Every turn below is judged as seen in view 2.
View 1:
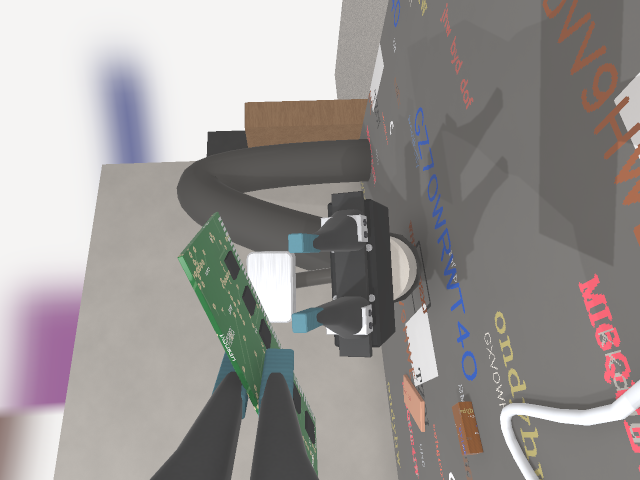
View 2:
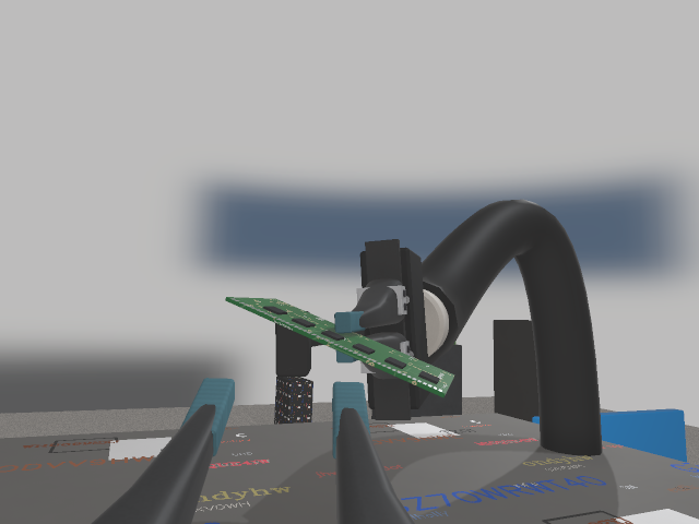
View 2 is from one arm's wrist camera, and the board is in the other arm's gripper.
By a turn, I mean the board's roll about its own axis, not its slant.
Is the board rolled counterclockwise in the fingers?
No
